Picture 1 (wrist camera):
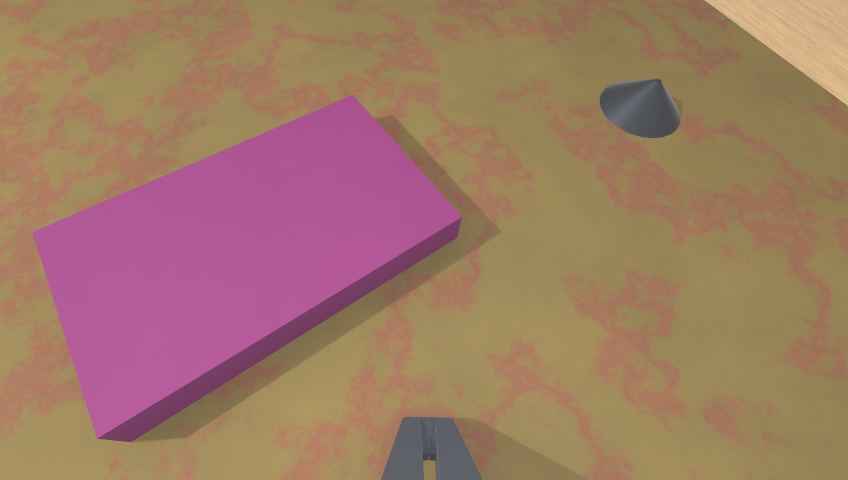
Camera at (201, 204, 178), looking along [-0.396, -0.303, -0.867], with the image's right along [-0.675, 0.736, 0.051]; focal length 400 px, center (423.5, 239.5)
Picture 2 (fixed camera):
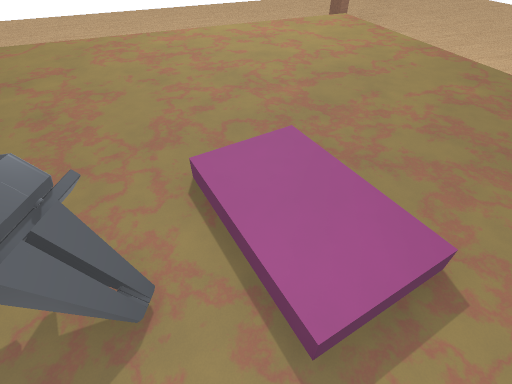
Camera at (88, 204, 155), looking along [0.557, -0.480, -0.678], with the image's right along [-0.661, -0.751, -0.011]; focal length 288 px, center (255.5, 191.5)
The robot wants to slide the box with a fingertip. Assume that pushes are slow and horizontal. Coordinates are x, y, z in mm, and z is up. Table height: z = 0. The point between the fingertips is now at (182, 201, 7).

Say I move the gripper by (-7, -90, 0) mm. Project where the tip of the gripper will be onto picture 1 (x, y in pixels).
(294, 265)

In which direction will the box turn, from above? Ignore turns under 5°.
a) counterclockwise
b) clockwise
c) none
c

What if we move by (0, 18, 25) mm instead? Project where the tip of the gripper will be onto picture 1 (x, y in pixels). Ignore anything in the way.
(472, 453)
